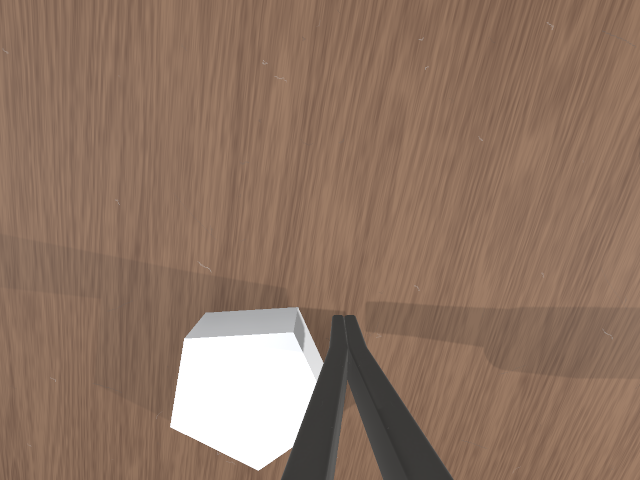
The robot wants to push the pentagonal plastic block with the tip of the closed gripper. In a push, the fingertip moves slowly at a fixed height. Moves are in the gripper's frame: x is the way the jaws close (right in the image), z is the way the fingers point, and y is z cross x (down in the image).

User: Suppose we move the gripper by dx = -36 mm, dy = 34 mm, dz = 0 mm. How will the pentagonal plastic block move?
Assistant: It slides, and turns clockwise by about 20° (seen from above).
